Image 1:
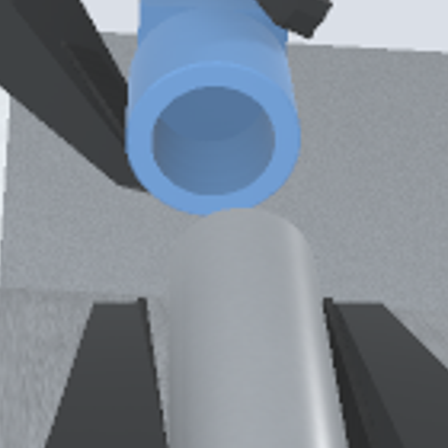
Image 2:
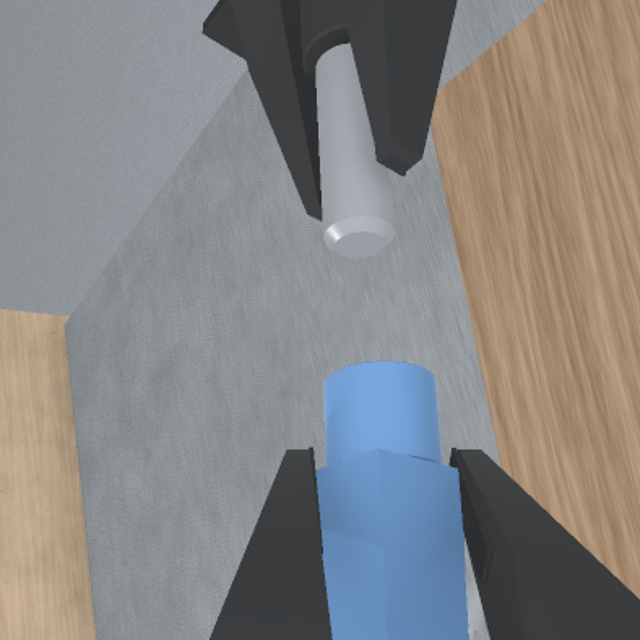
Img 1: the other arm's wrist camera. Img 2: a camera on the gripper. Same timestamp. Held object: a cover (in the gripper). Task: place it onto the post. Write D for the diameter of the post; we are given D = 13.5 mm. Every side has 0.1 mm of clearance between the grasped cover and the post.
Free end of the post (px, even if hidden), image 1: [240, 261]
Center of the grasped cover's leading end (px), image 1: [212, 142]
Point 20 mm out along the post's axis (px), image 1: [232, 169]
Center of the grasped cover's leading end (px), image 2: [379, 383]
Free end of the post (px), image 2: [359, 245]
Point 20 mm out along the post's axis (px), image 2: [366, 341]
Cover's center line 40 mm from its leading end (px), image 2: [390, 620]
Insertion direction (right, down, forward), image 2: [-0.01, -0.94, 0.35]
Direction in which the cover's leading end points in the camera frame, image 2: [0.01, -0.93, 0.38]
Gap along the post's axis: 28.5 mm
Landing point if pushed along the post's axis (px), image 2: [369, 242]
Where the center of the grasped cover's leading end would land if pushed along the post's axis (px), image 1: [220, 267]
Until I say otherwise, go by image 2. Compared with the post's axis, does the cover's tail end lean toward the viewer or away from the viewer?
Toward
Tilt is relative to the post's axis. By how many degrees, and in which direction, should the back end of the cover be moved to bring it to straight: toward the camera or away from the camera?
2°, away from the camera
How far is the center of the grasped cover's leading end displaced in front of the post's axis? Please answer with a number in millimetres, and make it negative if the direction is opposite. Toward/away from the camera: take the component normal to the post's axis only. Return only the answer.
0.8
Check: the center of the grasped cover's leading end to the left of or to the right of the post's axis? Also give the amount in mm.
Right, 1.8 mm
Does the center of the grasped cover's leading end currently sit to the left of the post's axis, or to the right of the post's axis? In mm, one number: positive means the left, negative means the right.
-1.8
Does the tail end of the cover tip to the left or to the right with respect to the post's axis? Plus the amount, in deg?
Left, 1°
